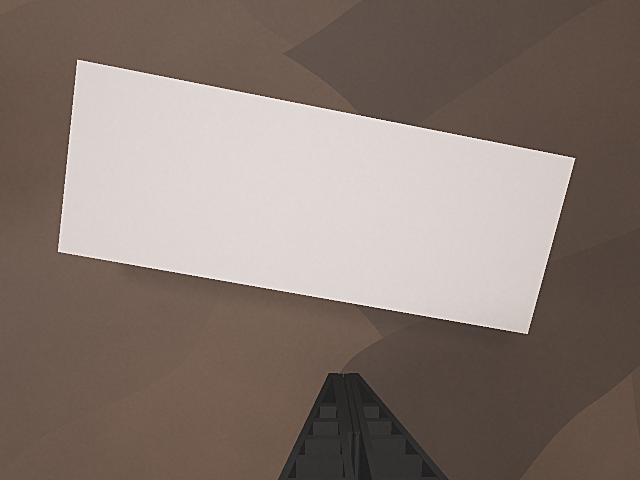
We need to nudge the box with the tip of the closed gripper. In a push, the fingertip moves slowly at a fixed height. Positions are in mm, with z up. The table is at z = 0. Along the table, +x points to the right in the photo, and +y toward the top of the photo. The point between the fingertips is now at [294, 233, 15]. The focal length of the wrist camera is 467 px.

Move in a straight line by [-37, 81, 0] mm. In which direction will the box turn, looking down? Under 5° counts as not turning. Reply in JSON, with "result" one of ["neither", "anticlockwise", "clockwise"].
{"result": "clockwise"}

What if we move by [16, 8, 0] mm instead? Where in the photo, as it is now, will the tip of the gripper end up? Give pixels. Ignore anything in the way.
[400, 372]
